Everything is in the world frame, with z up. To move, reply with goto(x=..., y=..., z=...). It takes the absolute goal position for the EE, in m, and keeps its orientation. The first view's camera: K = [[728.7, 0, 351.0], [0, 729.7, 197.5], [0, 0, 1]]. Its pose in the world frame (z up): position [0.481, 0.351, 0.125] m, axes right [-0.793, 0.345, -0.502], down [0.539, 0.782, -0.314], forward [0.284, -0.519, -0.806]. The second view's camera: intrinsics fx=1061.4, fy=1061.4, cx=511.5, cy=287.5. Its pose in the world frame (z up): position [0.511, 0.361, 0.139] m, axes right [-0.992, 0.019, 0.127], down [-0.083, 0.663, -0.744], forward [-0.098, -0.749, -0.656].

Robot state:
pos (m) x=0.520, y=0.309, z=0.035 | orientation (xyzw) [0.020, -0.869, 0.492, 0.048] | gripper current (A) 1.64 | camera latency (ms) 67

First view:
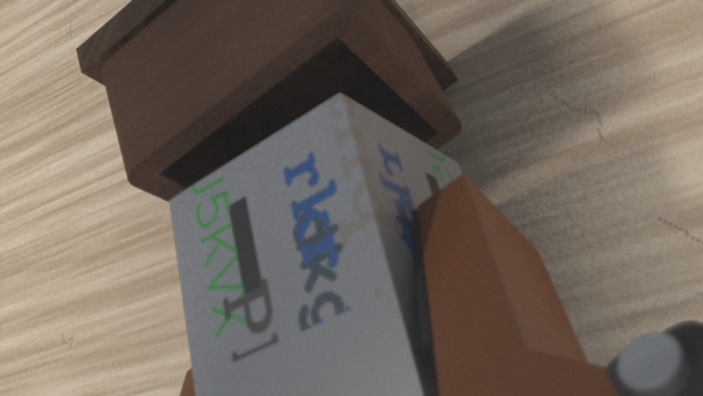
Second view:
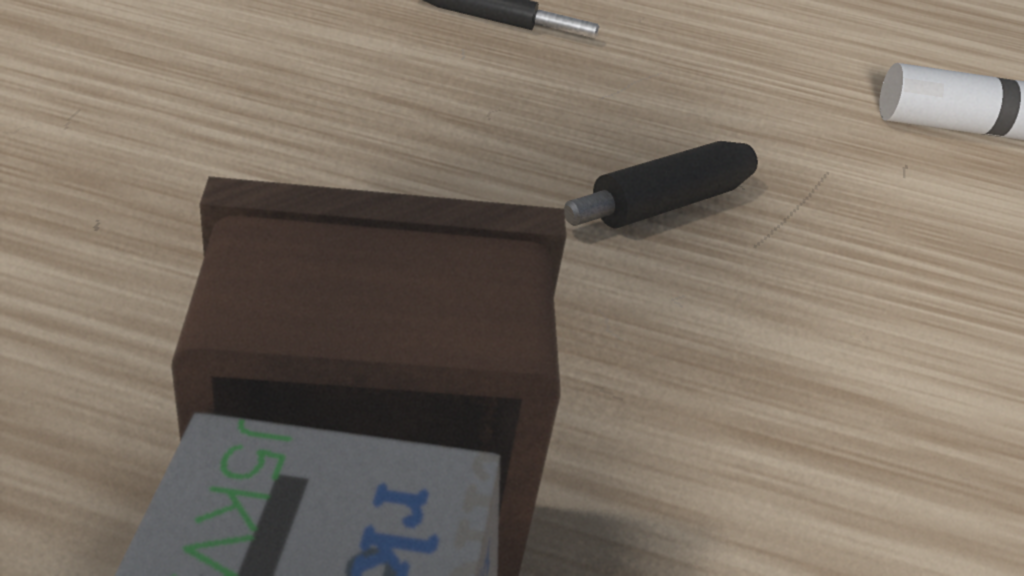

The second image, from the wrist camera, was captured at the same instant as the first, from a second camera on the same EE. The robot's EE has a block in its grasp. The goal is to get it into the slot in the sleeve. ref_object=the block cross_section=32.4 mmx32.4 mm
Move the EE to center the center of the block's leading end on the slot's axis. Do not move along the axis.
goto(x=0.520, y=0.309, z=0.035)
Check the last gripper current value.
1.64 A
